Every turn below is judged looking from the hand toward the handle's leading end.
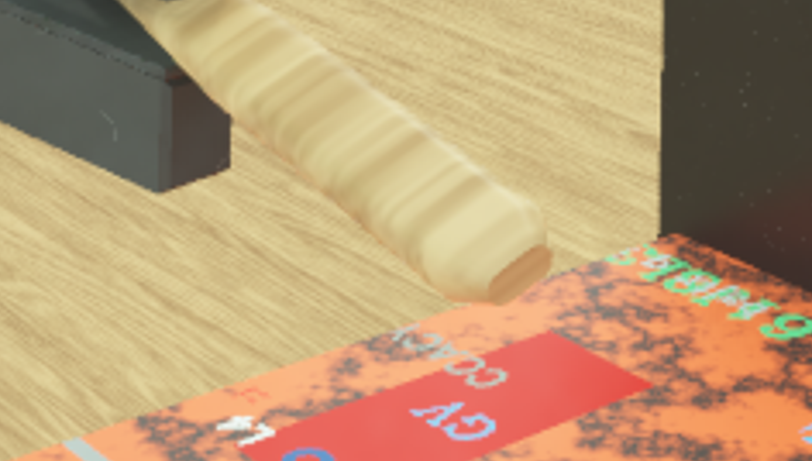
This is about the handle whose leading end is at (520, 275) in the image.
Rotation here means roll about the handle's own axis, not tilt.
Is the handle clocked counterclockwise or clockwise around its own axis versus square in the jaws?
Clockwise
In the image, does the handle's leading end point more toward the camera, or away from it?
Toward
